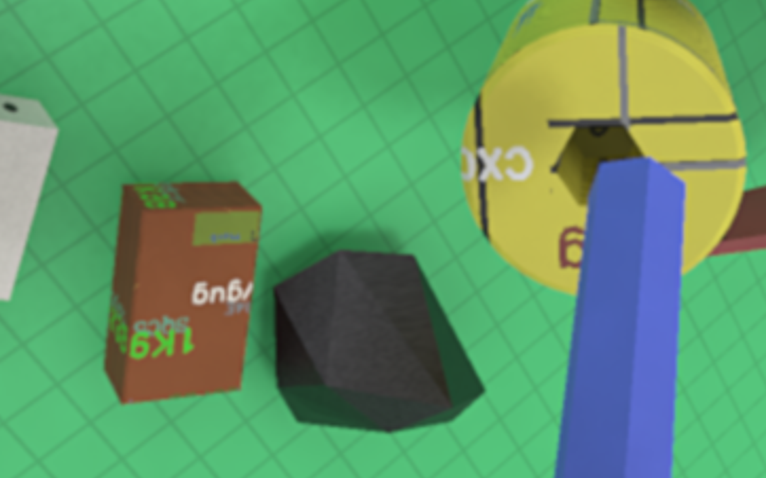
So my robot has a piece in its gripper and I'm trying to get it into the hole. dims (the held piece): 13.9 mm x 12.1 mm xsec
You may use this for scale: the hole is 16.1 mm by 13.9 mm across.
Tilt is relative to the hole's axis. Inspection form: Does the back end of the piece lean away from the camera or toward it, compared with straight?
The back end leans 30° away from the camera.
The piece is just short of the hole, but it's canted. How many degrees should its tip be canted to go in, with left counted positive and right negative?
+3°
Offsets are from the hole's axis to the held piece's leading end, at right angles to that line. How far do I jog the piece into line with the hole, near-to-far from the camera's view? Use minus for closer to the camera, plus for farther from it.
+8 mm
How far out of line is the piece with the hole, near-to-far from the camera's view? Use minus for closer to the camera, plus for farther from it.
-8 mm
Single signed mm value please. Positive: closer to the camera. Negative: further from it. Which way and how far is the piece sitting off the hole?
8
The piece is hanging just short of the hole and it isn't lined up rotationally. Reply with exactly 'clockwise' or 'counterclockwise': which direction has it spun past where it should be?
counterclockwise
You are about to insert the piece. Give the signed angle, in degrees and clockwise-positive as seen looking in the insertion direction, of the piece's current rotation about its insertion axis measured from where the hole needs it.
-13°
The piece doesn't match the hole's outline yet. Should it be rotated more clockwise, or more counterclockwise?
It should be rotated more clockwise.
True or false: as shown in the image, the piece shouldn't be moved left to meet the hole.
False
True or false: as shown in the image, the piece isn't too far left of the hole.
True
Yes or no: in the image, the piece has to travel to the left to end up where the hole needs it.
Yes
